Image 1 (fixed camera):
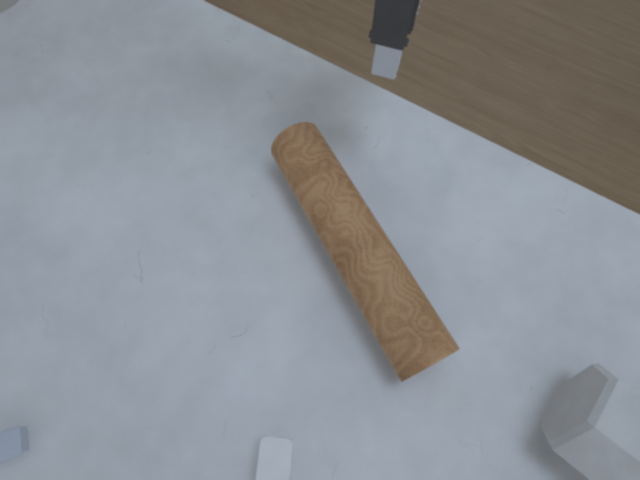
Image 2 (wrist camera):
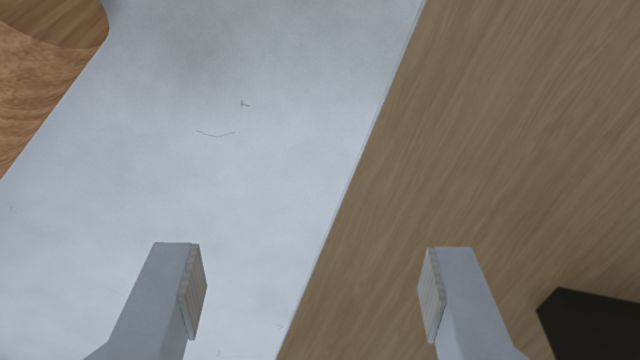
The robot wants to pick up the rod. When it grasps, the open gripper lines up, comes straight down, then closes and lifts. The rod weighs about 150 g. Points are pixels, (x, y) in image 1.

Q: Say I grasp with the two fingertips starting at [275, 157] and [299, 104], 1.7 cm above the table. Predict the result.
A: A finger hits the rod on the way in.
